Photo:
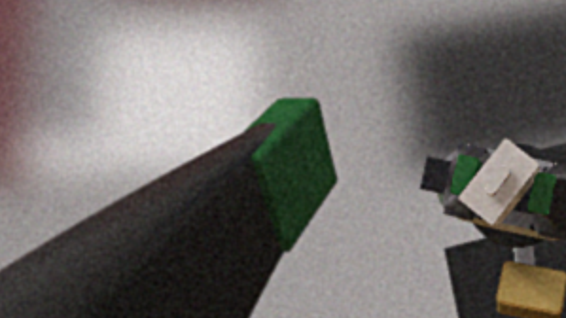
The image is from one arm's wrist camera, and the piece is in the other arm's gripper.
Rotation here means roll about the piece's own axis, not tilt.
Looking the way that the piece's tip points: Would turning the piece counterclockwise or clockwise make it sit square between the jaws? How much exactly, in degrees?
clockwise, 26°
